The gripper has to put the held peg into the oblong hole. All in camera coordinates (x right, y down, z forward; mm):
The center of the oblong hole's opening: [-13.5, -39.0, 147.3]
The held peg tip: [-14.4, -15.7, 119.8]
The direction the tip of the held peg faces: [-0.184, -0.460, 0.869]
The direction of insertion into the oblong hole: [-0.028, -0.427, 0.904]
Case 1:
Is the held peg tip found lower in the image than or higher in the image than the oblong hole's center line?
lower

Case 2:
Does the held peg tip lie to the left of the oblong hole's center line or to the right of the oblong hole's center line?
left

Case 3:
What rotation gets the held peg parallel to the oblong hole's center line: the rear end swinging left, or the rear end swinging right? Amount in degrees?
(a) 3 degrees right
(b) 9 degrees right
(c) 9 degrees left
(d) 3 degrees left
c

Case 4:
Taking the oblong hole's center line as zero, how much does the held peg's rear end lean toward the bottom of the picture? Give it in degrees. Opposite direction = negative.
3
